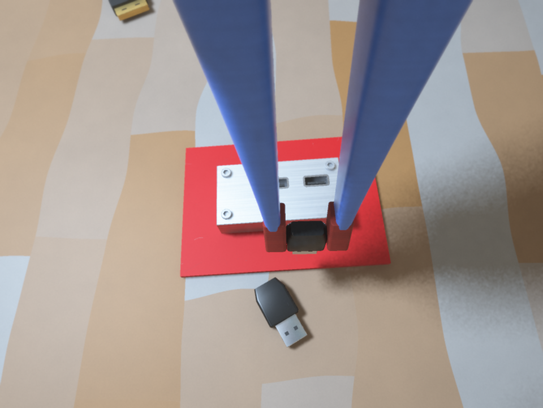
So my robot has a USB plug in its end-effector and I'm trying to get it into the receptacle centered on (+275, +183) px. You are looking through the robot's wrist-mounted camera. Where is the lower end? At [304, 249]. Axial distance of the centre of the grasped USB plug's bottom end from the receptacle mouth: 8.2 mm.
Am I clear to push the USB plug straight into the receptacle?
No. Twist the USB plug 3° anticlockwise, as seen from its back end. Shift the USB plug 14.4 mm to the left and 40.0 mm away from the viewer. Then slide it straight in.
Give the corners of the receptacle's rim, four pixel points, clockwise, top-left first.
[264, 180], [286, 178], [287, 186], [264, 188]
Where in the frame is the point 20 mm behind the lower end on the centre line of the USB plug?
[305, 237]
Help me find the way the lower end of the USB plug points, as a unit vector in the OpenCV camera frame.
[0.05, 0.39, 0.92]
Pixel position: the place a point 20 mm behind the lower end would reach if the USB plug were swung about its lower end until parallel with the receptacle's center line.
[305, 237]
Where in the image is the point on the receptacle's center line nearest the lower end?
[275, 176]
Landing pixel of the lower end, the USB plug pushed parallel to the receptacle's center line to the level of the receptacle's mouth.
[303, 253]
